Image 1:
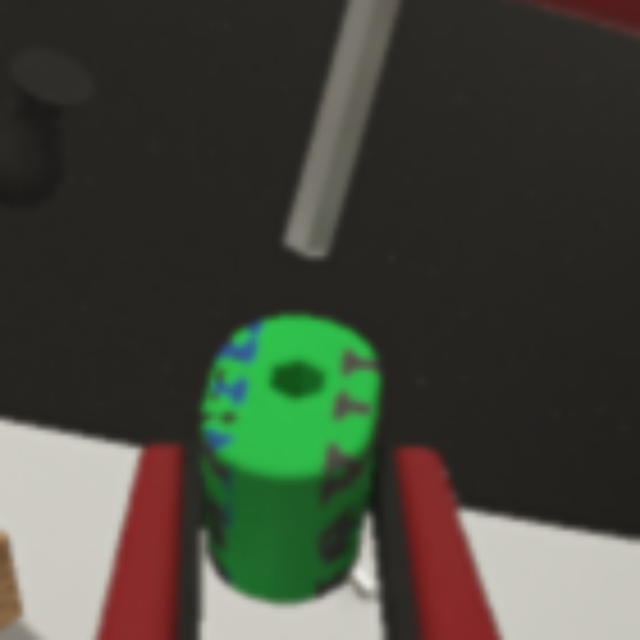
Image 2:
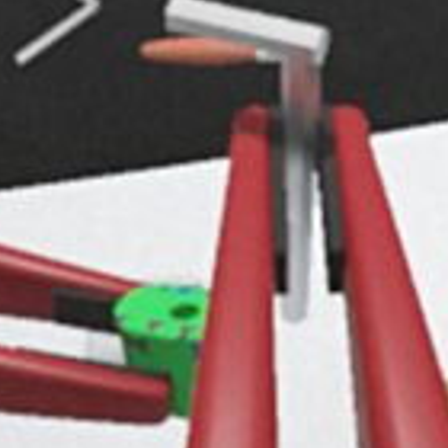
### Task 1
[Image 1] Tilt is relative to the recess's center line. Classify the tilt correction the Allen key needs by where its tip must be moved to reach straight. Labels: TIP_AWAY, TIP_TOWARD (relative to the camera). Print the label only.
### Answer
TIP_AWAY

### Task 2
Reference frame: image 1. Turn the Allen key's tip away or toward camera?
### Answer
away

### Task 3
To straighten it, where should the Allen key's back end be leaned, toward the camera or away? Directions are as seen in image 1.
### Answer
It should be leaned toward the camera.

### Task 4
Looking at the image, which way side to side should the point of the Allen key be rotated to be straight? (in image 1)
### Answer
Right

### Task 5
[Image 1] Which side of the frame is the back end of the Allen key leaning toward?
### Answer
Right

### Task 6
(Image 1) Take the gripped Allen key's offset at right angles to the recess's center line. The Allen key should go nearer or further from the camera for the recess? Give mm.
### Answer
Nearer, 19.5 mm.

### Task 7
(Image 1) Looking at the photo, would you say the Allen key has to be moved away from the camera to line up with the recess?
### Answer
No

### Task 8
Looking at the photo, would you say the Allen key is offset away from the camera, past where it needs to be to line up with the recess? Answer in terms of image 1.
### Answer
Yes
